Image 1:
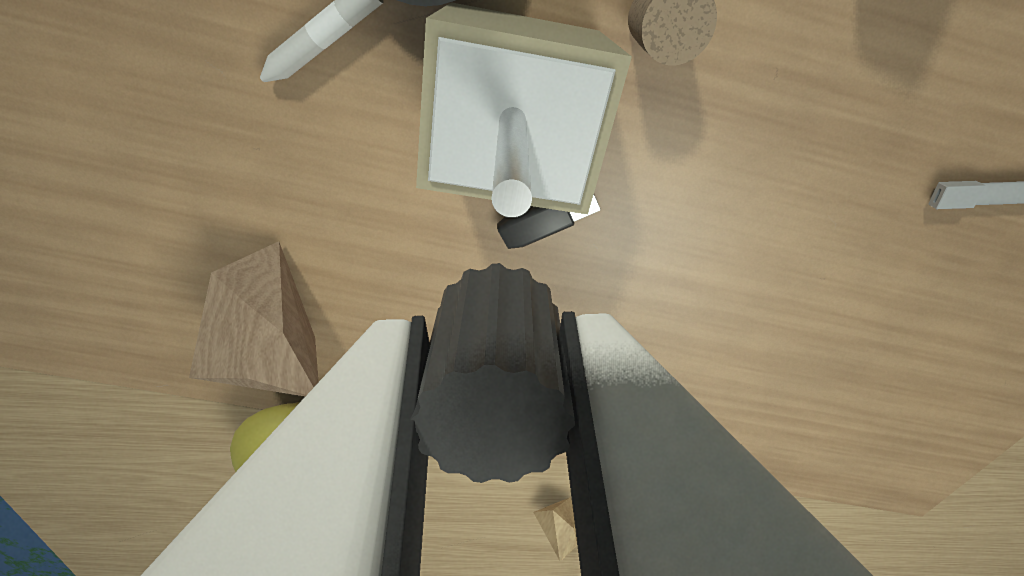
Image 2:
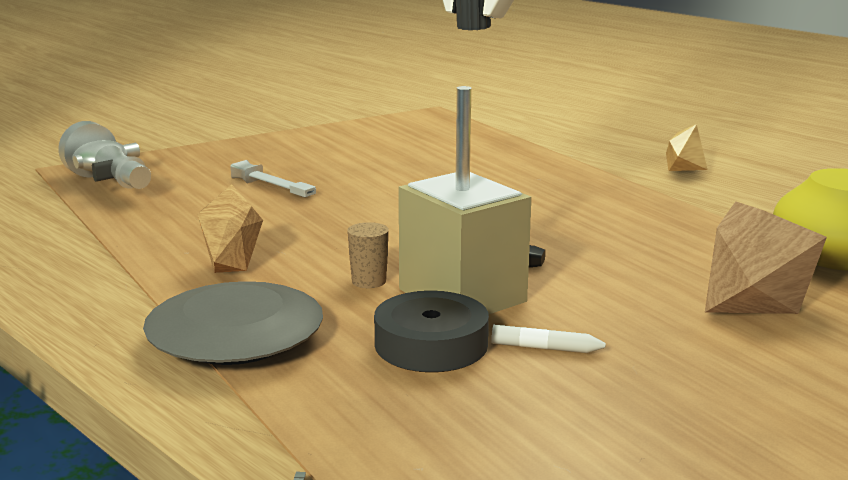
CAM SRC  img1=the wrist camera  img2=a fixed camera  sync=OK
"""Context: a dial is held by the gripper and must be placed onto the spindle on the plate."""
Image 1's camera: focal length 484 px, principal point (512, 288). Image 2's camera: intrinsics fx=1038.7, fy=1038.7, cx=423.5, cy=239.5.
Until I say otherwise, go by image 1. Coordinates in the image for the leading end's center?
(498, 316)

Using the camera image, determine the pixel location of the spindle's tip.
(511, 198)

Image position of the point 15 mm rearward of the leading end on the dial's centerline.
(494, 395)

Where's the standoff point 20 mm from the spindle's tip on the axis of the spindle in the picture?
(511, 255)

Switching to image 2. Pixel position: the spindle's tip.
(464, 87)

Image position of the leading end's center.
(473, 26)

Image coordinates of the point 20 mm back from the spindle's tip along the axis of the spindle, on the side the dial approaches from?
(464, 45)

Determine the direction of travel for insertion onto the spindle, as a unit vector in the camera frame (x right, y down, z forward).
[0.00, 0.93, 0.37]

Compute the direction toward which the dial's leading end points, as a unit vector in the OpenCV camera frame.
[0.05, 0.91, 0.41]

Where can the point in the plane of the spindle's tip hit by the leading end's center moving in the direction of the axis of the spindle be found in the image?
(472, 86)

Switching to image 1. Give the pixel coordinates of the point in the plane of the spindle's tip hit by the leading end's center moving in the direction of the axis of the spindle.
(502, 220)

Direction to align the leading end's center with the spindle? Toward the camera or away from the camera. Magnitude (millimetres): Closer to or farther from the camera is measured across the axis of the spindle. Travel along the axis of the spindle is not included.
toward, 4.4 mm

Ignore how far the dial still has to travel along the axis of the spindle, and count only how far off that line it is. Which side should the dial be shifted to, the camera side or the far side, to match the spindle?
The camera side, 4.4 mm.

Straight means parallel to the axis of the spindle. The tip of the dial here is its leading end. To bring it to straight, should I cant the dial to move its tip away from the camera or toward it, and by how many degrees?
Tip toward the camera, 4°
